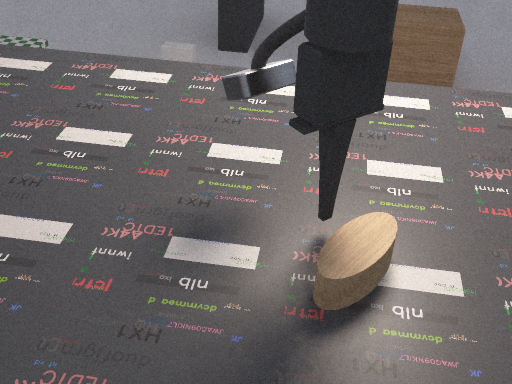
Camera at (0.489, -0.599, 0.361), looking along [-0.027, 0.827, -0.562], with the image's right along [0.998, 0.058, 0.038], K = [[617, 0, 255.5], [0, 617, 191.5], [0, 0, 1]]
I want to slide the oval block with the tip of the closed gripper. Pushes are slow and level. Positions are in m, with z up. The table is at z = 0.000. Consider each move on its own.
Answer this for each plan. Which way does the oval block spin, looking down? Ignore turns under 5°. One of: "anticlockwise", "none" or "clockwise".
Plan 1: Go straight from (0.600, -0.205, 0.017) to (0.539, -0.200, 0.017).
clockwise
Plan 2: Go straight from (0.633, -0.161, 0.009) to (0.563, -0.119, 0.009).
anticlockwise
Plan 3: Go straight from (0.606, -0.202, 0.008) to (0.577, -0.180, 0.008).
anticlockwise
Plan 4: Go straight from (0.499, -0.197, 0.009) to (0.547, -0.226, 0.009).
anticlockwise
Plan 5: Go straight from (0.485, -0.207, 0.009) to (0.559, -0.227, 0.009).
anticlockwise
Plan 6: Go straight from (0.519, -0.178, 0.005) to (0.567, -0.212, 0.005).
anticlockwise
